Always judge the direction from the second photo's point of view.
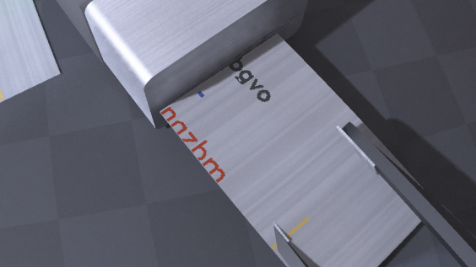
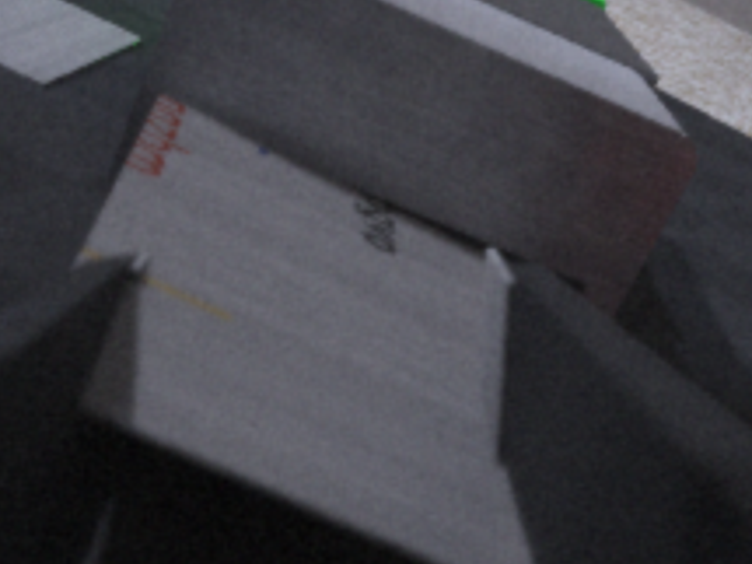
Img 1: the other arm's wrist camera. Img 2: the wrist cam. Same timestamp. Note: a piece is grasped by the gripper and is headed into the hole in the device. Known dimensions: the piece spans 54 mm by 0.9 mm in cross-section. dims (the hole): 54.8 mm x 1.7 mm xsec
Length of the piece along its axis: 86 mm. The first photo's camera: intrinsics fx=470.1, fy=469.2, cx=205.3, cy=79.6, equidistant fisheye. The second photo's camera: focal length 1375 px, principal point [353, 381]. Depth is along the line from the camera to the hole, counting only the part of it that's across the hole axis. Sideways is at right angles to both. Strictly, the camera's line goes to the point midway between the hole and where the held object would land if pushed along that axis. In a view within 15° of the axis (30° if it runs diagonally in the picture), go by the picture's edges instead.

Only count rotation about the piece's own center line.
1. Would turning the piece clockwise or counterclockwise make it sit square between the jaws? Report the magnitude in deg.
25° counterclockwise
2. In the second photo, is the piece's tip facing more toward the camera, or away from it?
Away
